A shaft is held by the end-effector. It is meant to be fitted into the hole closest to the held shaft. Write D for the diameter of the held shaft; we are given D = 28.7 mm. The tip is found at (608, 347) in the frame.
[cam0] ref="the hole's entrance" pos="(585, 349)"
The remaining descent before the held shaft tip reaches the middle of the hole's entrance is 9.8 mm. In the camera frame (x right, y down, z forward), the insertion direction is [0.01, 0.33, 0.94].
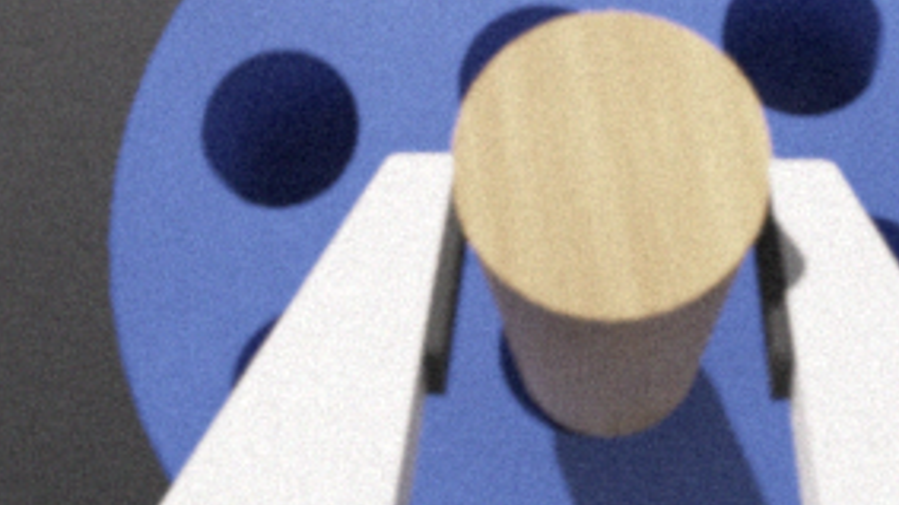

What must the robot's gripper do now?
Tilt the shaft's top 2.1° left and 3.6° toward the bottom of the picture, pivoting on its tip. Shift the shaft 4 mm left and 1 mm toward the top of the picture. Then push it straight in.
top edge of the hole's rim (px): (586, 263)
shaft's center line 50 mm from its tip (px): (609, 286)
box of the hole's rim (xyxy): [497, 263, 673, 436]
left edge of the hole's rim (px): (497, 348)
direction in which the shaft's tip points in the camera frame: [-0.03, 0.39, 0.92]
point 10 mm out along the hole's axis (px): (582, 343)
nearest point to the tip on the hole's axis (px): (582, 343)
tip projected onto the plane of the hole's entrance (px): (610, 352)
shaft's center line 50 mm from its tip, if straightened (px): (595, 310)
